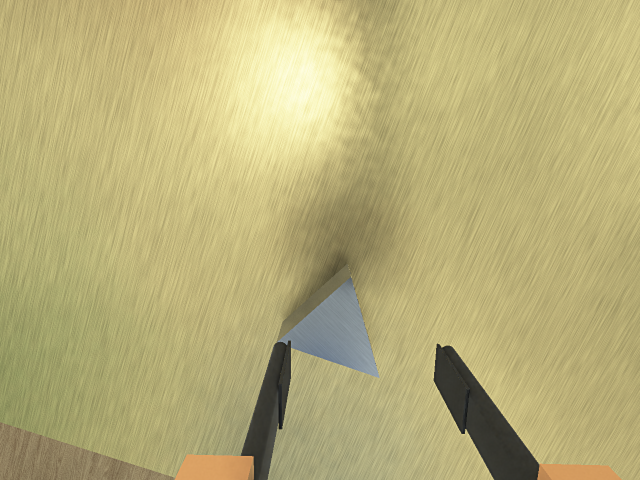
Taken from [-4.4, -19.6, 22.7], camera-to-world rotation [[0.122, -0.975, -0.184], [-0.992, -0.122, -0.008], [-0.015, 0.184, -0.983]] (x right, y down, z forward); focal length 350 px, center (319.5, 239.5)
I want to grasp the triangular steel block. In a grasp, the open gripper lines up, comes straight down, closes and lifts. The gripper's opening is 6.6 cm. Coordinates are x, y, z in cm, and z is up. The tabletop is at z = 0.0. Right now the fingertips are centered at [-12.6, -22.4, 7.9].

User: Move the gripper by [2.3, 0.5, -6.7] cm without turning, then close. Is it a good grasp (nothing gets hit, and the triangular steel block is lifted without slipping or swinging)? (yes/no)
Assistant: no
